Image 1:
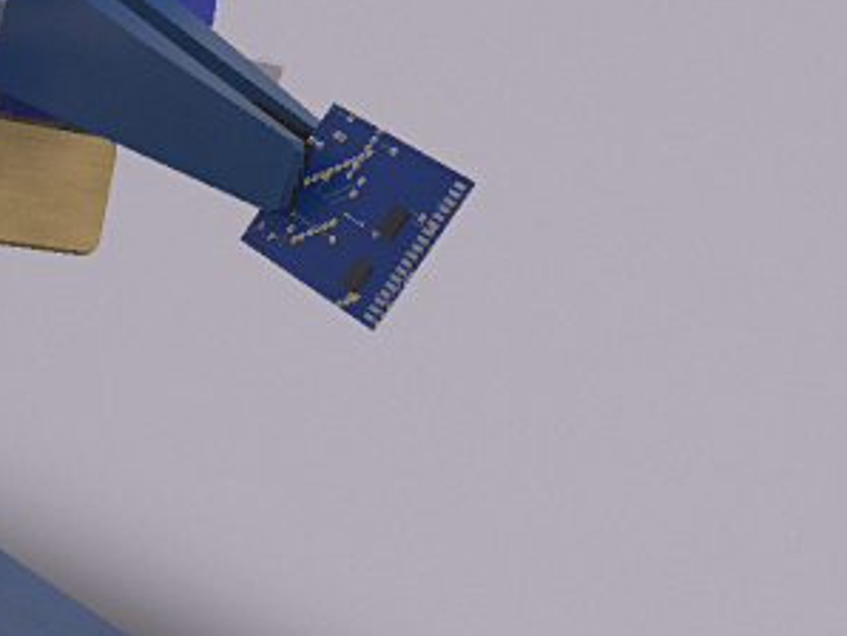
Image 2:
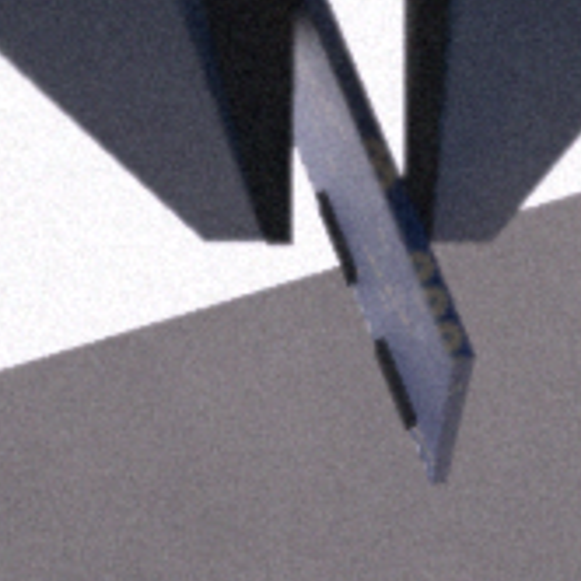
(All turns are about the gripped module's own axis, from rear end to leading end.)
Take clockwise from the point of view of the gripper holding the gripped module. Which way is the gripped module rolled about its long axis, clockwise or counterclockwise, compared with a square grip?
Counterclockwise
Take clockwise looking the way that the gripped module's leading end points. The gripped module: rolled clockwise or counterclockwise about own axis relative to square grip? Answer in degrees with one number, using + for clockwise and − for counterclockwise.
-22
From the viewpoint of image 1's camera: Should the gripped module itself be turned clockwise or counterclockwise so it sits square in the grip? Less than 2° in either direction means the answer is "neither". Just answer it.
Counterclockwise
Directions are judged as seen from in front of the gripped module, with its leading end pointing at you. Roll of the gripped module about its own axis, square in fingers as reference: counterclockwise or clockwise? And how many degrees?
22° clockwise
